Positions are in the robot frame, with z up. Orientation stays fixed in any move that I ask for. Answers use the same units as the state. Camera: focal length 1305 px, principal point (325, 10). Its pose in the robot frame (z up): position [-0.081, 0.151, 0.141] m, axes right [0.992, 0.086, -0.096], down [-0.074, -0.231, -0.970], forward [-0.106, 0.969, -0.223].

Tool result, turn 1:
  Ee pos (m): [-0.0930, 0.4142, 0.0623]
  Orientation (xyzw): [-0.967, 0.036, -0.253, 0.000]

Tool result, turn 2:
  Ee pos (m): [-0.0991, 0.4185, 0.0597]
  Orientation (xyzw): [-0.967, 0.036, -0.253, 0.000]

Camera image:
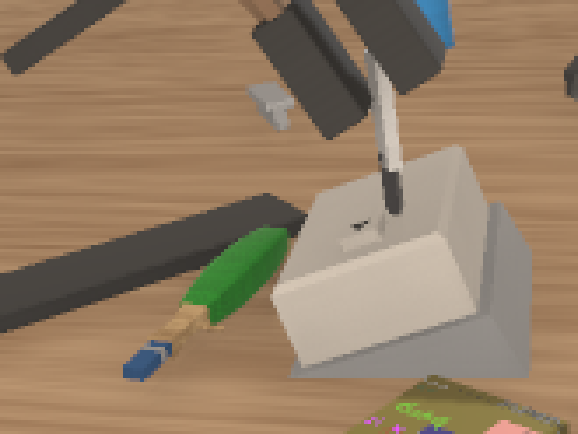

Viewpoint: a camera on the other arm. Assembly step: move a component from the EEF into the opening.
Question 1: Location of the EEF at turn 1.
[-0.0930, 0.4142, 0.0623]
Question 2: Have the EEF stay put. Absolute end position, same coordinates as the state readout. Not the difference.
[-0.0991, 0.4185, 0.0597]
